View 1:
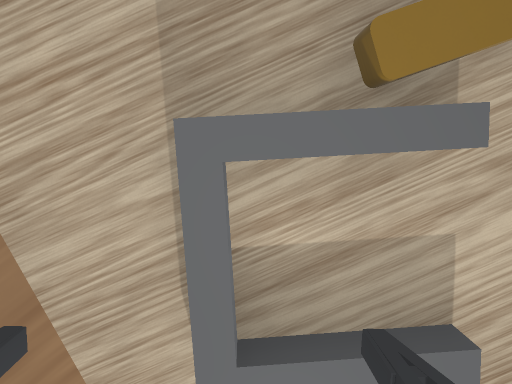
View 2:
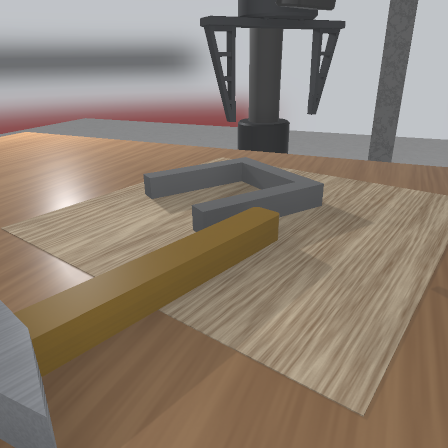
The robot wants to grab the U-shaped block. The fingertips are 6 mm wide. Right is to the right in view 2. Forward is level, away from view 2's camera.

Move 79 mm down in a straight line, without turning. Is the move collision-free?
No
